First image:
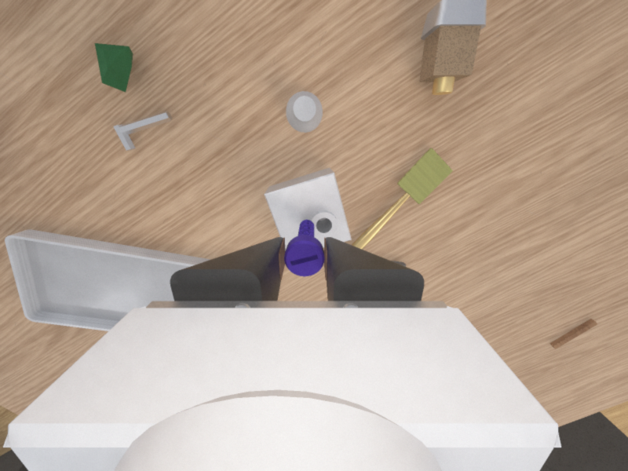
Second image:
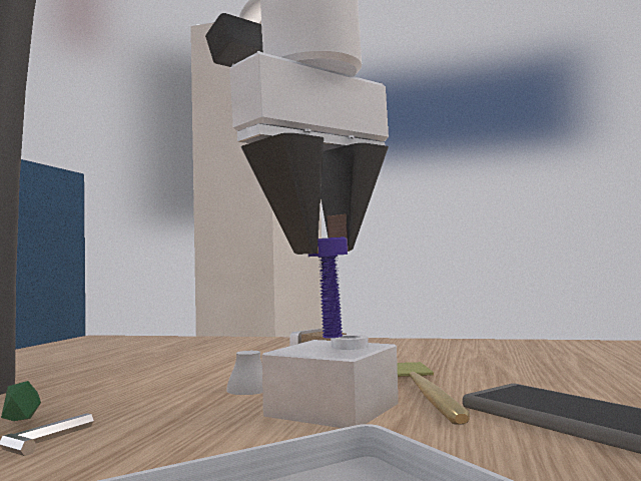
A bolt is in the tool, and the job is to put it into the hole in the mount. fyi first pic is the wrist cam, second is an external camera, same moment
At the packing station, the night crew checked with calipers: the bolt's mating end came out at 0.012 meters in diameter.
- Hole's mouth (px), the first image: [324, 225]
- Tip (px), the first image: [306, 226]
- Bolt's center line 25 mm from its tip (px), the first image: [305, 238]
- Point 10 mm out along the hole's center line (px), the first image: [325, 230]
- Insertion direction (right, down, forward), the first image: [-0.05, -0.37, 0.93]
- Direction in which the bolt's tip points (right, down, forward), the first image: [0.00, -0.37, 0.93]
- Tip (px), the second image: [332, 336]
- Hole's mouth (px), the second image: [349, 336]
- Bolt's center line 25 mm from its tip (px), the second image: [330, 292]
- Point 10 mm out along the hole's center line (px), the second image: [348, 319]
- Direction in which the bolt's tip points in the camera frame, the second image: [0.06, 1.00, -0.01]
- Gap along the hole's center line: 1.7 mm
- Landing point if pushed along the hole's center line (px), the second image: [332, 339]
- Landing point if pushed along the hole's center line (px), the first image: [306, 225]

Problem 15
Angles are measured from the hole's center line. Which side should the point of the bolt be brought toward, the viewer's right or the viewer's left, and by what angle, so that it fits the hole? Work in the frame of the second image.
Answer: The viewer's left, 2°

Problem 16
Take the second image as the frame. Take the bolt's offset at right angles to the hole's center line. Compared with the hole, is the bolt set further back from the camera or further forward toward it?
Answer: Further forward

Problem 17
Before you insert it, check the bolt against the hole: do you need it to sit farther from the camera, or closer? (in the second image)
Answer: Farther

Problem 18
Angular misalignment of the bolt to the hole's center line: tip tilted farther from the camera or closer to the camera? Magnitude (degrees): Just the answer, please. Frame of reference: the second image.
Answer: 2° farther

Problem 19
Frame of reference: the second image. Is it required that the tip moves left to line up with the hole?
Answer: No

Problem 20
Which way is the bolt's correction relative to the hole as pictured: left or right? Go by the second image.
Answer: Right
